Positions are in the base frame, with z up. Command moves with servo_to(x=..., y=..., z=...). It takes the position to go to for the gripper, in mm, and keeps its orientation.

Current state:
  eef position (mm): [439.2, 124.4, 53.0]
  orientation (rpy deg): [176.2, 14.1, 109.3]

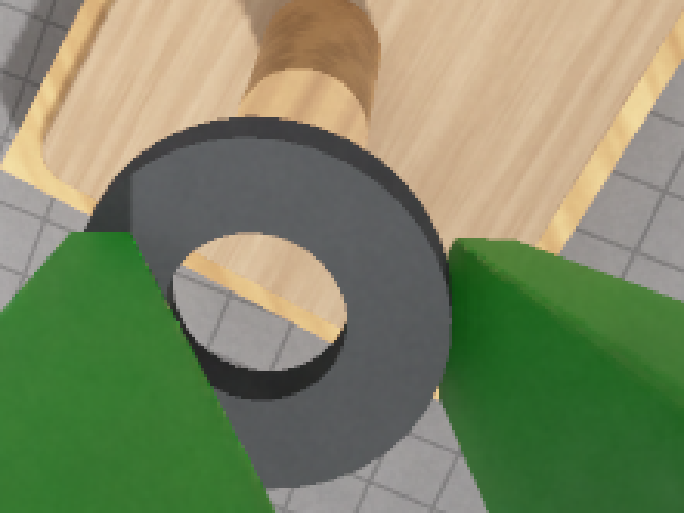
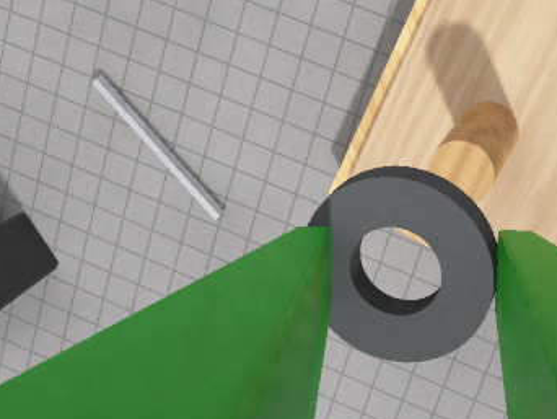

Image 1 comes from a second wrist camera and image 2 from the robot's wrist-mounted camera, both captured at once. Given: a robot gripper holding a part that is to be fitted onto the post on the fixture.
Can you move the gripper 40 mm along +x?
servo_to(x=479.2, y=124.4, z=53.0)

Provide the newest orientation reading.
[176.2, 14.1, 109.3]
